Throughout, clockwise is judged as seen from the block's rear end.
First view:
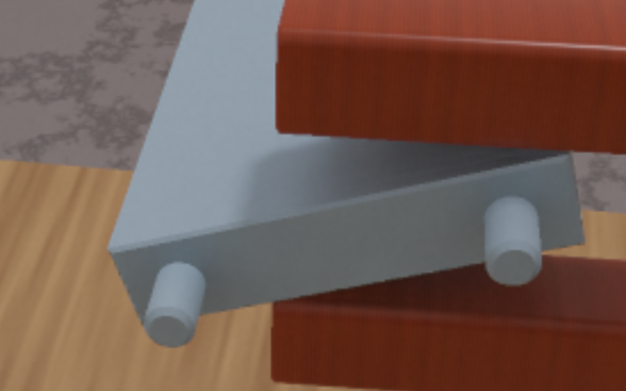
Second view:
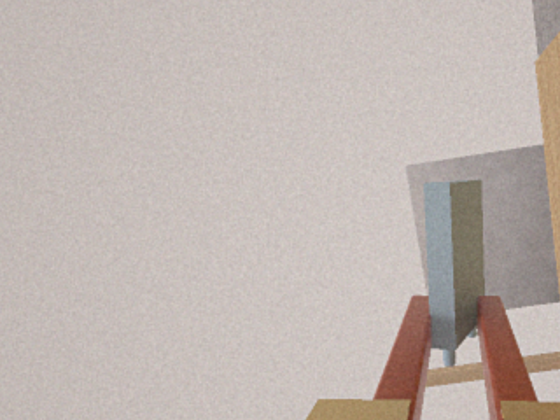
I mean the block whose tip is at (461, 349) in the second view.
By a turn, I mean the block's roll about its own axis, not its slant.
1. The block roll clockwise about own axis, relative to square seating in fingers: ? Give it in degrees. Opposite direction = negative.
+18
